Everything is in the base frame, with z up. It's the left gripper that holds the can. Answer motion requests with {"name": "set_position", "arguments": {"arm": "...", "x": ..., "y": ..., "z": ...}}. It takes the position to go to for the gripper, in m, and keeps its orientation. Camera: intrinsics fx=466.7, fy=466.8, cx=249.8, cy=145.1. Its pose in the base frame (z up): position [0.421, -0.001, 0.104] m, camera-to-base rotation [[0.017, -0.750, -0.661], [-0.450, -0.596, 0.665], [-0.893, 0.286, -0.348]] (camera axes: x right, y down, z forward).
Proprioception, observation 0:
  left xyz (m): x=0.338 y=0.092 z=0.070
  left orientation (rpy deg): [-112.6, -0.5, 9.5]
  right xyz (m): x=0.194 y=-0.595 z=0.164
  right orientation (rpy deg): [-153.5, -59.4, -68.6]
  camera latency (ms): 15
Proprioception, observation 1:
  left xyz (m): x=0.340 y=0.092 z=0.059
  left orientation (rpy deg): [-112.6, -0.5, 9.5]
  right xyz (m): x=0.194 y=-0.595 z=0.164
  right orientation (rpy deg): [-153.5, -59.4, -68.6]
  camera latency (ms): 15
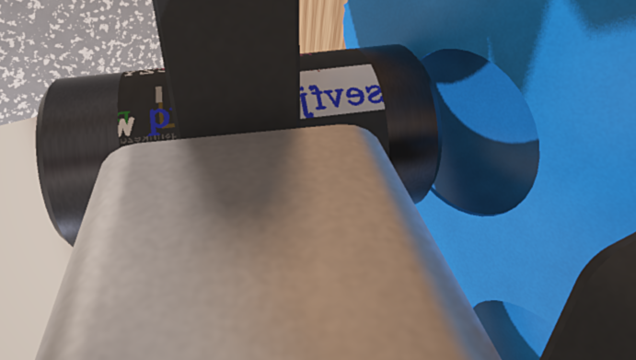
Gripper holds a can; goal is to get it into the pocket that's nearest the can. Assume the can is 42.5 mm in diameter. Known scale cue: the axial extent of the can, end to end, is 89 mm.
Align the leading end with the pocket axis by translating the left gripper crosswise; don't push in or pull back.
{"name": "set_position", "arguments": {"arm": "left", "x": 0.342, "y": 0.081, "z": 0.059}}
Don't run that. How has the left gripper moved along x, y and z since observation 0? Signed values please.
x=0.002 y=0.000 z=-0.011
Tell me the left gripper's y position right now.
0.092
